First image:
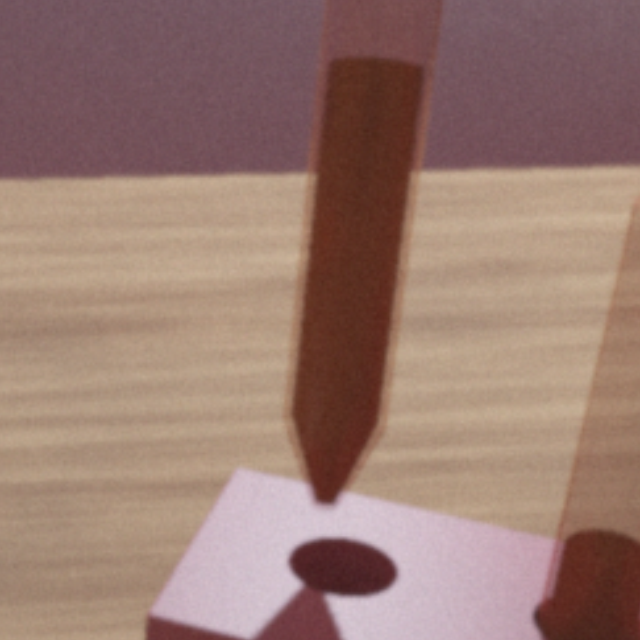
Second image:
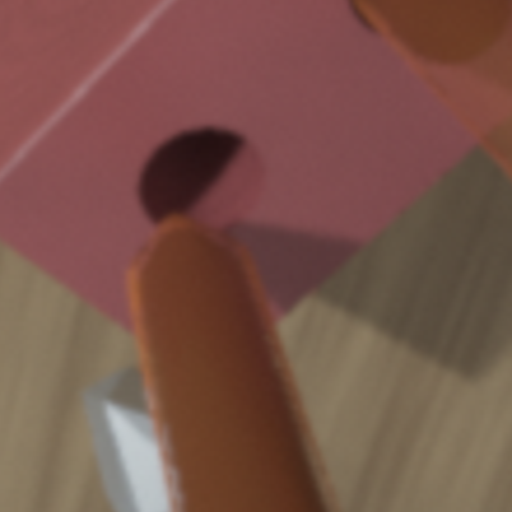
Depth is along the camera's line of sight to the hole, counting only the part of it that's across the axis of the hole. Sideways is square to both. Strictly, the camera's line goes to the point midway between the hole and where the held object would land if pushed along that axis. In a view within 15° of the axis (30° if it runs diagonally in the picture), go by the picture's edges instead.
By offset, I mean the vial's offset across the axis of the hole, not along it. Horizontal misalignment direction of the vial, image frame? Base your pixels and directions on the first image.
left
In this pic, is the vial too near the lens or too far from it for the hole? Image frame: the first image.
Too far
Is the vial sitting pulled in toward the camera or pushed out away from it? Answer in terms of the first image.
Pushed out away from the camera, 3.3 mm.
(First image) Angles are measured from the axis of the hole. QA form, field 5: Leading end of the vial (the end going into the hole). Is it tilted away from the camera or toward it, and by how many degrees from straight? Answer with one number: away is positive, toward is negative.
-6°
